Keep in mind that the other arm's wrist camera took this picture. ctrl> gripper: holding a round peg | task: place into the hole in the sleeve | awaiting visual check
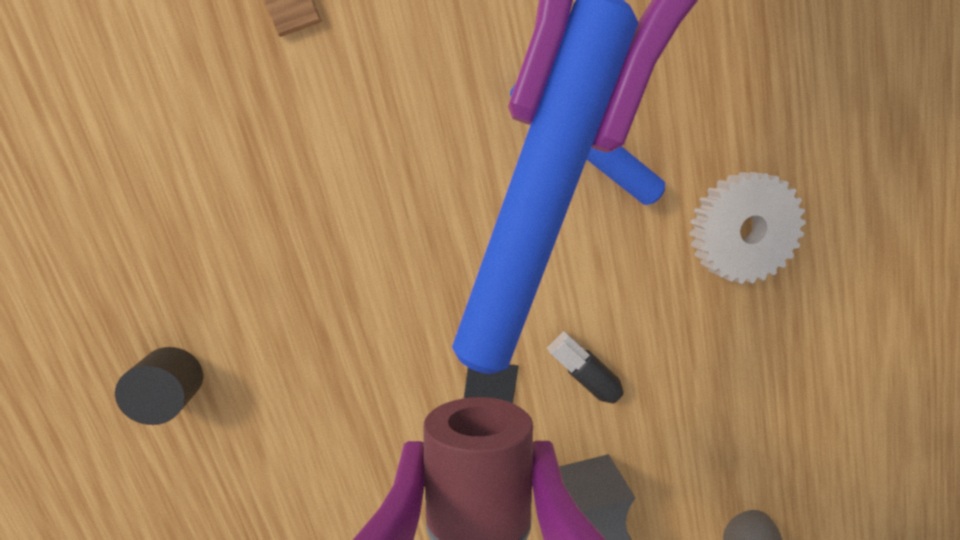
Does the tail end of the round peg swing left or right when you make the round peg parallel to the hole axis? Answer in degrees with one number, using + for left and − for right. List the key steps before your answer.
Tip at [477, 363]
50 mm back along its center line: [557, 145]
If it were straight, that would be at [476, 131]
The difference has a component of 81.3 px right
At about 4.9 px/mm, that's 81.3 / 4.9 = 16.6 mm
Its tail end leans asin(16.6 / 50) = 19° that way, so its tip points left
Final answer: 19
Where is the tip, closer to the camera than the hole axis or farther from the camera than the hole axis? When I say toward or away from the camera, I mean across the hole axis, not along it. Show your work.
Tip at [477, 363], hole at [478, 420]
Gap along the axis ≈ 13.4 mm
Pushed straight in, it lands at [477, 418]
Its miss has a component of 2.1 px farther from the camera
Scale that way ≈ 2.16 px/mm
Offset = 2.1 / 2.16 = 1.0 mm
Final answer: Farther
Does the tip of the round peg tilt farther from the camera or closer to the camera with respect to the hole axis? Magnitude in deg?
Closer, 2°
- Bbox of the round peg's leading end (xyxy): [457, 353, 497, 373]
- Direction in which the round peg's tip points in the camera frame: [-0.33, 0.93, 0.17]
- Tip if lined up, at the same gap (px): [478, 365]
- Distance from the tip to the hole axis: 1.0 mm
